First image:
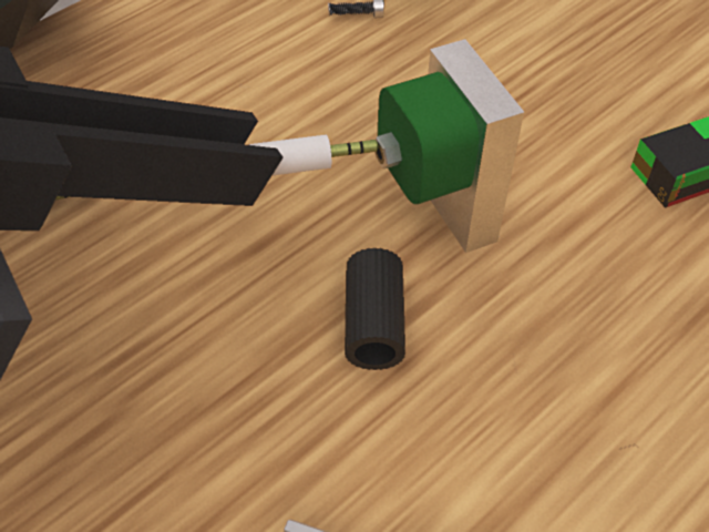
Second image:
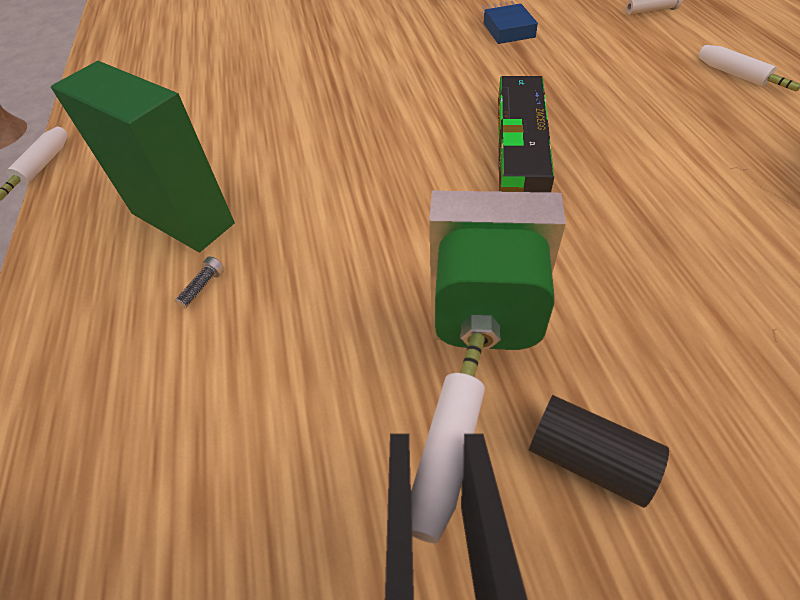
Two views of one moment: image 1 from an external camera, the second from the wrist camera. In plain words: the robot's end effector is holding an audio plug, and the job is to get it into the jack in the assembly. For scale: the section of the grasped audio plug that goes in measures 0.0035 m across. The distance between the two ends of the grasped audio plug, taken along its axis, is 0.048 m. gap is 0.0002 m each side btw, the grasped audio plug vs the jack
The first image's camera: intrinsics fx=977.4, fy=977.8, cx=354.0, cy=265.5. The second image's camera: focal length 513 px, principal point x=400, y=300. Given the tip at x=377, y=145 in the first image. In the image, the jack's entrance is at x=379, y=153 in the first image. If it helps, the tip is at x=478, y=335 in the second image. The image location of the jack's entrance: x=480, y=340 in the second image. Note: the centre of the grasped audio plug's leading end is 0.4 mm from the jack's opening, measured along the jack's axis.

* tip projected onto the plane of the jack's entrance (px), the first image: x=378, y=144
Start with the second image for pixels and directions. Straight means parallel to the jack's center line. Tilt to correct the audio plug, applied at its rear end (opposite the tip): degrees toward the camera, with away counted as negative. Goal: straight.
-2°
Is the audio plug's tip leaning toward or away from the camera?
It's leaning away from the camera.
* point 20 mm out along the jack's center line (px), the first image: x=314, y=174
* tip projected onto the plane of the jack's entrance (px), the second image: x=478, y=334
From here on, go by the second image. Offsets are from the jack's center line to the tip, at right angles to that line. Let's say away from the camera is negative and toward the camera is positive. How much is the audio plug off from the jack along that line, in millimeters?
+2.7 mm
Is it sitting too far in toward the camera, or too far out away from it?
Too far in toward the camera
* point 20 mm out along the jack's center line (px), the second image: x=480, y=415
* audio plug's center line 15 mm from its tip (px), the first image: x=324, y=152
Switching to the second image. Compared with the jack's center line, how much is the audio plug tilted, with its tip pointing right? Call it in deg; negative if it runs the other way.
12
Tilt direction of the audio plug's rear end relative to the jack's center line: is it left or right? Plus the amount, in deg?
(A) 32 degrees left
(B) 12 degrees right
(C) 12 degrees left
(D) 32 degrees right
C
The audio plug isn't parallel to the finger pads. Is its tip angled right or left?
right
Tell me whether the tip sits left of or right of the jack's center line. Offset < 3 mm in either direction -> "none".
none
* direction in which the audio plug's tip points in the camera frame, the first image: [0.98, -0.14, 0.16]
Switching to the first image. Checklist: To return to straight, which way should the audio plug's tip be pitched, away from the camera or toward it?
The tip should be pitched 7° away from the camera.
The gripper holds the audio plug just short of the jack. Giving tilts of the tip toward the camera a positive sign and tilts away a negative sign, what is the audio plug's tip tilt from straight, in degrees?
+7°
